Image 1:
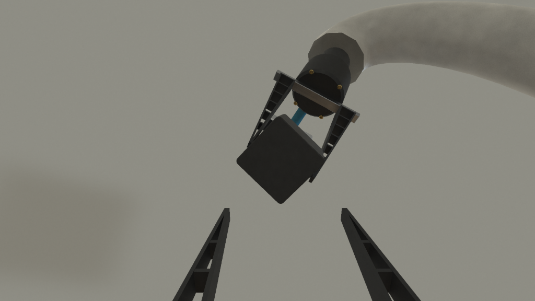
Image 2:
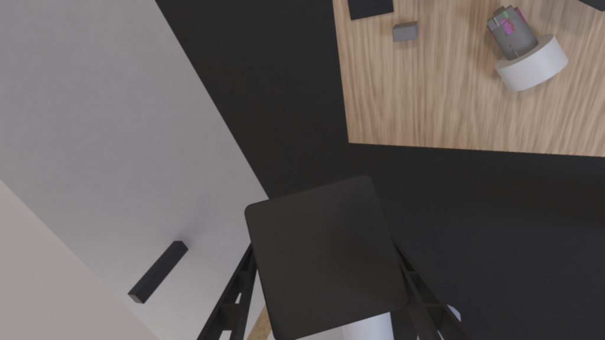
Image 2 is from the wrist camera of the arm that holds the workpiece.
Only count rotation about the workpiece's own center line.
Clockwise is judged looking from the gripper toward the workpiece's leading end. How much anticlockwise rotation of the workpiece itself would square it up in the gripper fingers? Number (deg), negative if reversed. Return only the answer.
-15

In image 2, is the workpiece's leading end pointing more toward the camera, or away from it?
away

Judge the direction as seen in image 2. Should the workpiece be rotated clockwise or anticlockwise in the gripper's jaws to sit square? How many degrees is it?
clockwise, 15 degrees
